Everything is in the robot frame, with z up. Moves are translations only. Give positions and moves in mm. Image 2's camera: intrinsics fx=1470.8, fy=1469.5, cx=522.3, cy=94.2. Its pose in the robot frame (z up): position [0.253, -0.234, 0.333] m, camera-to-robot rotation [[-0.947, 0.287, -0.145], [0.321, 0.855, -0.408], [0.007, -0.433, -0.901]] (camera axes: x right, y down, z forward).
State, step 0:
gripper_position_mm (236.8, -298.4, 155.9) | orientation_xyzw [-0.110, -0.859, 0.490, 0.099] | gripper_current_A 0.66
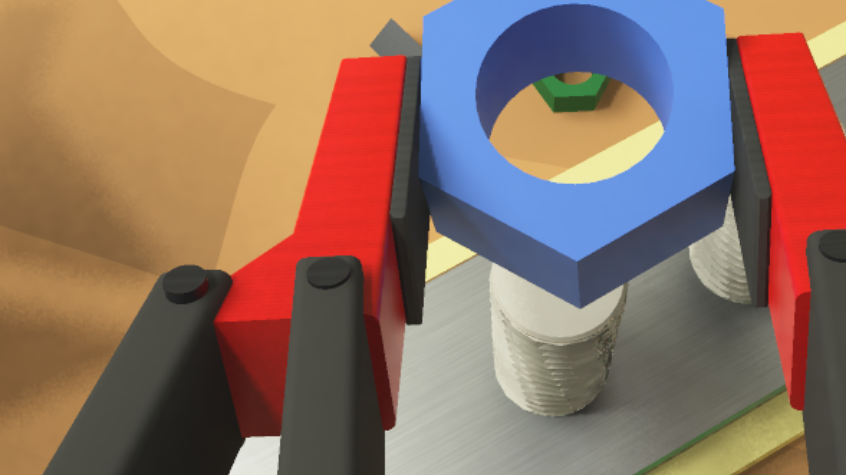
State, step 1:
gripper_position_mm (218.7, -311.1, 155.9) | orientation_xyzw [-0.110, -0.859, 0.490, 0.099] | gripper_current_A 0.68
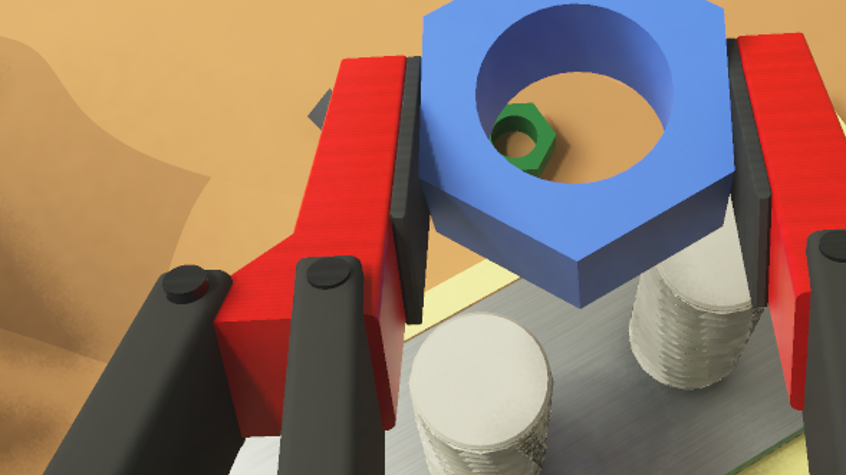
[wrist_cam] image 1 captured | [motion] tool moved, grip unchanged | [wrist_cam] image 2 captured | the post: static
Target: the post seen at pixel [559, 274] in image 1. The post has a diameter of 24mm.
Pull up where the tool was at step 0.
(236.8, -298.4, 155.9)
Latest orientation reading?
[-0.110, -0.859, 0.490, 0.099]
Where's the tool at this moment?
(218.7, -311.1, 155.9)
